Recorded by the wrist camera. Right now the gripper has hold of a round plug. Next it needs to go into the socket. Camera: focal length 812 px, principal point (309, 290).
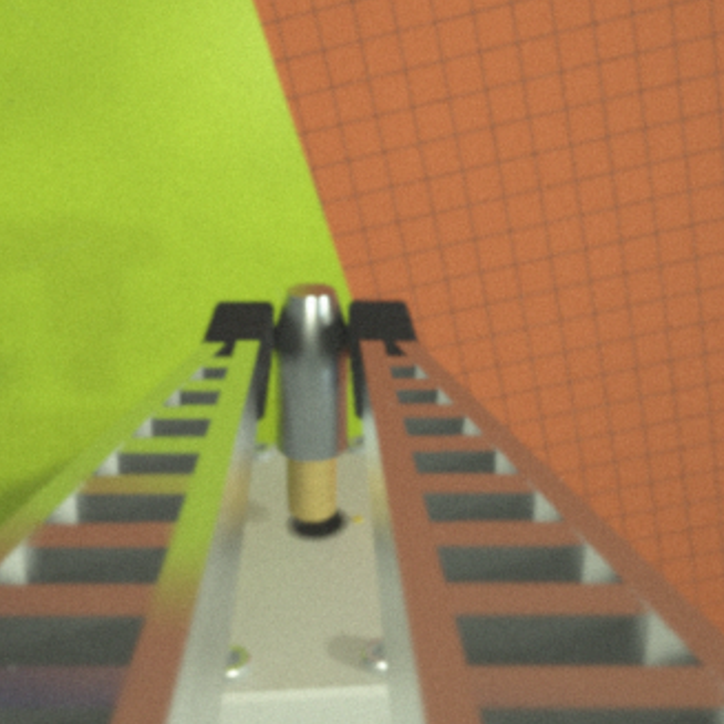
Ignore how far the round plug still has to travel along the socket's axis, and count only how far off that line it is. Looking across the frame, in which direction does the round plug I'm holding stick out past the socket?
To the left.

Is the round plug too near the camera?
Yes

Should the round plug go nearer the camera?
No

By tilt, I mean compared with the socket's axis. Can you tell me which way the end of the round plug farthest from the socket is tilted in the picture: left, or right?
Right

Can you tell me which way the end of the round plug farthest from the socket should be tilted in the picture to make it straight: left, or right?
Left

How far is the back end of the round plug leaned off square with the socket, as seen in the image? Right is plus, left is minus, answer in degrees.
4°
